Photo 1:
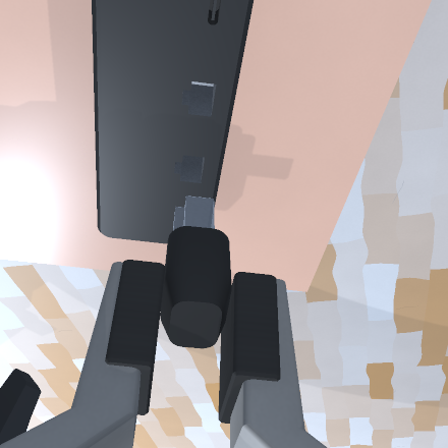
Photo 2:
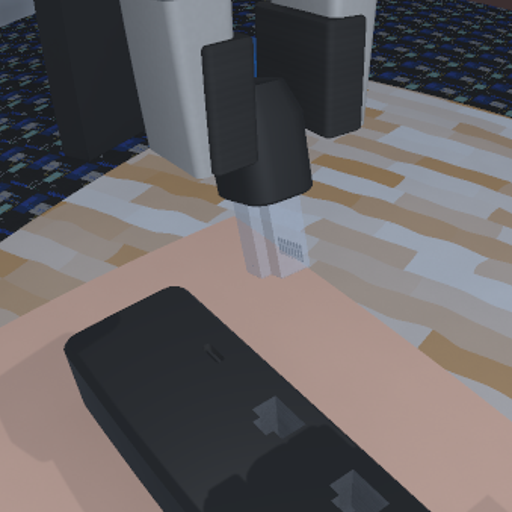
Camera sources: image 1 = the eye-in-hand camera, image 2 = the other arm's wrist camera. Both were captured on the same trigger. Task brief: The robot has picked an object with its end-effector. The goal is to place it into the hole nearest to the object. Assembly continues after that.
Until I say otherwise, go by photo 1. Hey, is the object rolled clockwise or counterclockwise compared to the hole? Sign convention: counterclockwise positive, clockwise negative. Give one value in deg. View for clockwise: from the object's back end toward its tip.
0

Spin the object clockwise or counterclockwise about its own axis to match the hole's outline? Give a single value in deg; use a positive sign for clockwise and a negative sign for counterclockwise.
0

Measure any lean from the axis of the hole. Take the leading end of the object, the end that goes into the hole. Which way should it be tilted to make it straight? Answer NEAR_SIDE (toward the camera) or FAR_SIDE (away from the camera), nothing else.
NEAR_SIDE

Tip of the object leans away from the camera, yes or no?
Yes

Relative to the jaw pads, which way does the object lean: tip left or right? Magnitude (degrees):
Left, 1°

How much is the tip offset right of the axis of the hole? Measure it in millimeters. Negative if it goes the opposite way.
+1.3

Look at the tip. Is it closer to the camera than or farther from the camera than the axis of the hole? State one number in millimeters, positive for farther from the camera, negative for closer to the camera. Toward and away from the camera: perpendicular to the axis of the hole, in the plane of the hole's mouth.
+1.3

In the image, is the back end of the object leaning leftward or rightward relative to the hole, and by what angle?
Rightward, 2°

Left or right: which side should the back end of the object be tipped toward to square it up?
Left
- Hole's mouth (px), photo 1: (201, 99)
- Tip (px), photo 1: (197, 216)
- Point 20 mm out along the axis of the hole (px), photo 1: (197, 145)
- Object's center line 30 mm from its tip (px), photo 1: (195, 305)
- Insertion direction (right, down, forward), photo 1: [0.05, -0.71, 0.70]
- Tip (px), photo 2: (278, 265)
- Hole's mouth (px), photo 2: (278, 416)
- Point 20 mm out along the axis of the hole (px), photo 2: (274, 355)
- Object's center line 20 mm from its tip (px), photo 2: (260, 165)
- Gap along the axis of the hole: 43.7 mm
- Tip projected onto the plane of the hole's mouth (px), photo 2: (286, 417)
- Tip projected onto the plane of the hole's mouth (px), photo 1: (206, 103)

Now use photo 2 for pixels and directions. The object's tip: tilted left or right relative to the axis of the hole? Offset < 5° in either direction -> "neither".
Right

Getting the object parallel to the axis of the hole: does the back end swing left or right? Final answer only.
Right
